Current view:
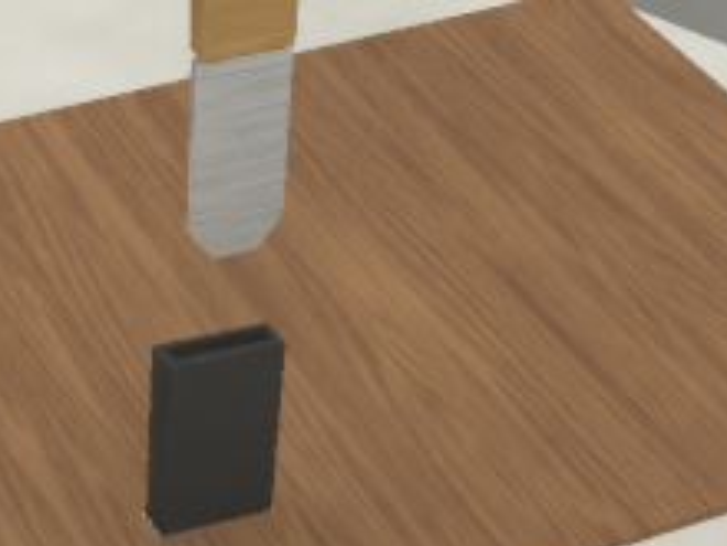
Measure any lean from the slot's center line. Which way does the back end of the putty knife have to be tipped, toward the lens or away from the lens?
Away from the lens
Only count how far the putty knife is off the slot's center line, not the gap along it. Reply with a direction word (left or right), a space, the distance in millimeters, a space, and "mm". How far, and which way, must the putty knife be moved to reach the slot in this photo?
left 2 mm
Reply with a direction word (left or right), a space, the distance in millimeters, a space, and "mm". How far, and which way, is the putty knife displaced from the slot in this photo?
right 2 mm
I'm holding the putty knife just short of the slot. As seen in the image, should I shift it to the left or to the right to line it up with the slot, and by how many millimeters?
To the left, 2 mm
